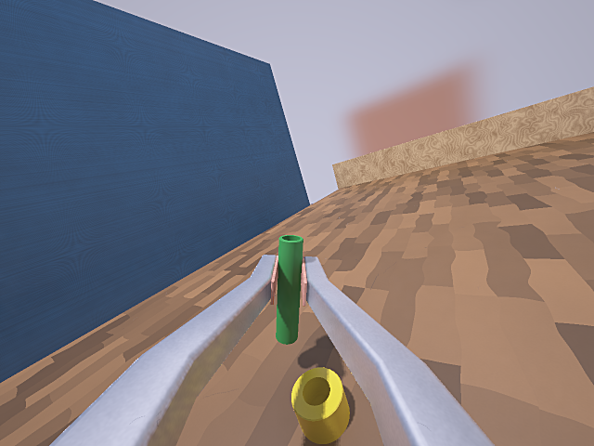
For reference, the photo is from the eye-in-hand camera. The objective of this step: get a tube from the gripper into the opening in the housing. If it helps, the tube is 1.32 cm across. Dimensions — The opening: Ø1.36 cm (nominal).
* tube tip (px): (286, 336)
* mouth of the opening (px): (316, 390)
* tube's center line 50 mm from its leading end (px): (290, 257)
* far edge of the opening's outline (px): (311, 378)
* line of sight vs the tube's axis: 50 deg
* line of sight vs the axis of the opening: 41 deg
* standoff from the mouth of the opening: 10 mm
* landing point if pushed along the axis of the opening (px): (291, 349)
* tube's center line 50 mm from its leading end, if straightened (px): (259, 260)

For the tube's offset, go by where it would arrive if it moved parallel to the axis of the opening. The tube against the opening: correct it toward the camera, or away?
toward the camera

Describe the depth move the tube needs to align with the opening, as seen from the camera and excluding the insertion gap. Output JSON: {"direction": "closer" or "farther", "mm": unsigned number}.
{"direction": "closer", "mm": 31}

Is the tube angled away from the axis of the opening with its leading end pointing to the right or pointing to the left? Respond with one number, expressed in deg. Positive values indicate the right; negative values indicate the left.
-19

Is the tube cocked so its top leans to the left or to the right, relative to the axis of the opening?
right
